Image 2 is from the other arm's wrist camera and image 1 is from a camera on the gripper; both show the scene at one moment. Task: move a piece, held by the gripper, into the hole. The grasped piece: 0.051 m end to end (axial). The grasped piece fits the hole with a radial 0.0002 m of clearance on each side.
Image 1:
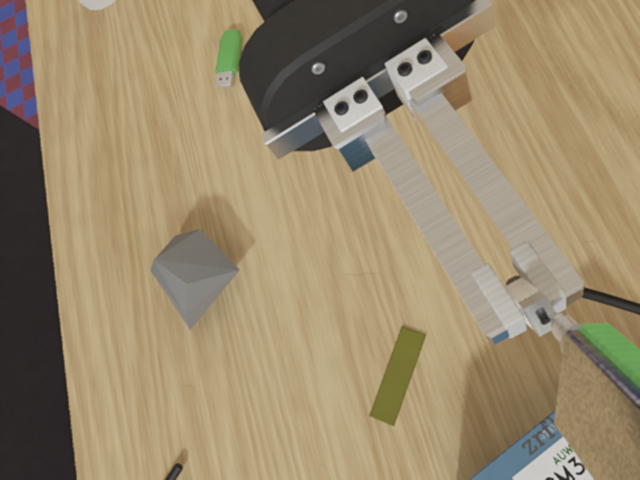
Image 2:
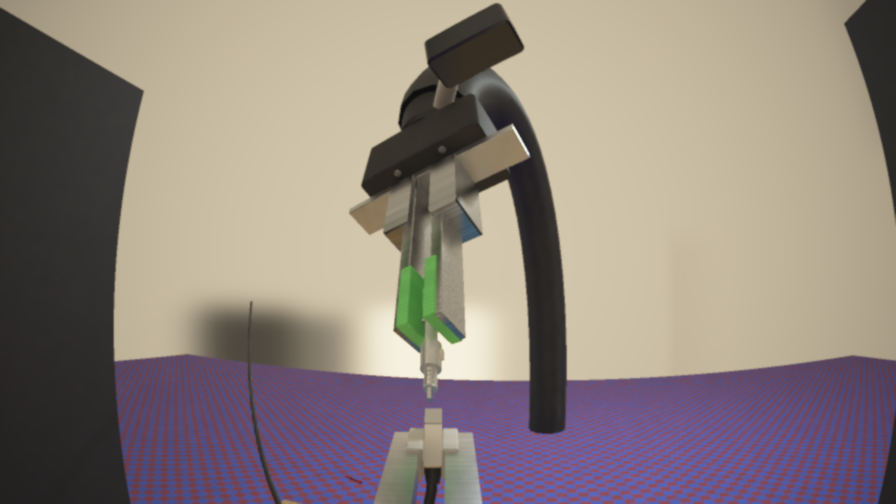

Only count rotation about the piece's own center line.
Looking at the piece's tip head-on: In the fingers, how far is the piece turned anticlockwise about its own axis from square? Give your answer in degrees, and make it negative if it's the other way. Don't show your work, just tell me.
-24
